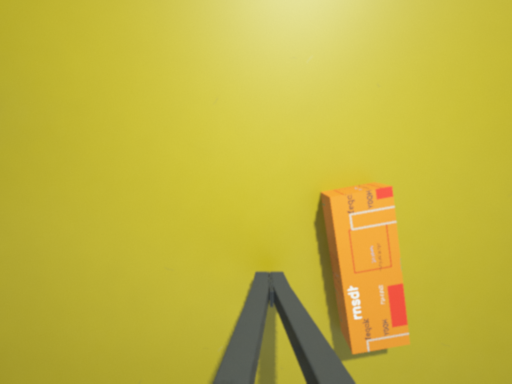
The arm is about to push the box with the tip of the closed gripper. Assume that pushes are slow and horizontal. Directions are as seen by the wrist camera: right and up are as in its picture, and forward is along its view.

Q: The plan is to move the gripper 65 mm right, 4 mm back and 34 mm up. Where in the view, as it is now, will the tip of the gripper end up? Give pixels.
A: (377, 224)

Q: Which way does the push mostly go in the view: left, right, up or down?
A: right

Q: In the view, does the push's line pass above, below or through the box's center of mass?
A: Above it

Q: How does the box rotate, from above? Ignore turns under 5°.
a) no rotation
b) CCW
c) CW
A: c

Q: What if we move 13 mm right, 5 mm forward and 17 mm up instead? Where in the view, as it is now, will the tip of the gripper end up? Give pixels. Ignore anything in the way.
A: (289, 248)
